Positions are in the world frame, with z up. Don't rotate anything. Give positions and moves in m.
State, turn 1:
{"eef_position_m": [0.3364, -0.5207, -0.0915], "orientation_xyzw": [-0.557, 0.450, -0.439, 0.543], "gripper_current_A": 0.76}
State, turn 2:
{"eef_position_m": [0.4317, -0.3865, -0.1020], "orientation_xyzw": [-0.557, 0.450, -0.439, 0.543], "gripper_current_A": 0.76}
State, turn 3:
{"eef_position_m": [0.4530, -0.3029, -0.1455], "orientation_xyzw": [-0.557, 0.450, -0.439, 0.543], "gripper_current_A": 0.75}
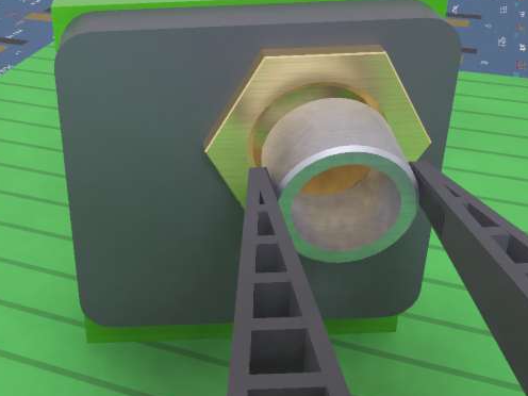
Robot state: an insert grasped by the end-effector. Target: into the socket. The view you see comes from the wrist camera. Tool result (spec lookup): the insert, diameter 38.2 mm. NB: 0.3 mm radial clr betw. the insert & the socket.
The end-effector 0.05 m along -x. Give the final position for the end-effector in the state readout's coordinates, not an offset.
[0.4030, -0.3029, -0.1455]
